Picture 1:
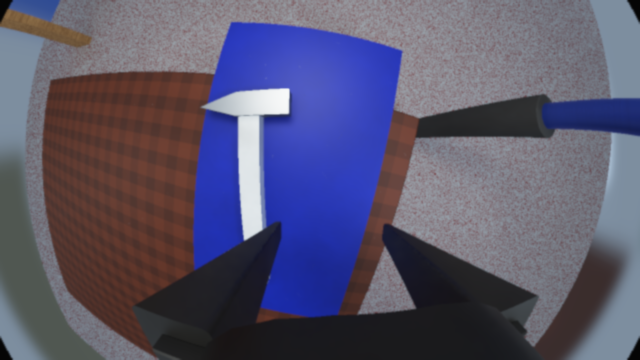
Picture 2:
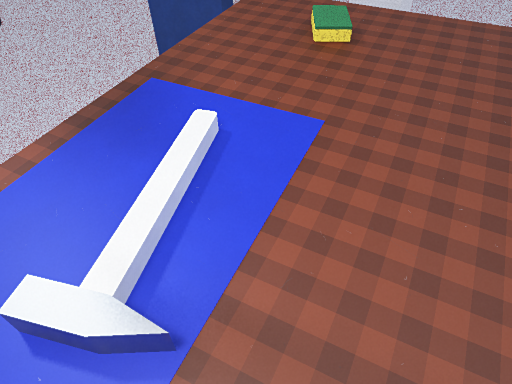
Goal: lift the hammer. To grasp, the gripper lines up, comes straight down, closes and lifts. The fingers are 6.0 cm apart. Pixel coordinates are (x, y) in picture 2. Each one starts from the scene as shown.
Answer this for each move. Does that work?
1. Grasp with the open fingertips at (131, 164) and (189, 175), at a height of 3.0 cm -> No.
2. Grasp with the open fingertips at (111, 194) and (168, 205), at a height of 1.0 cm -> No.
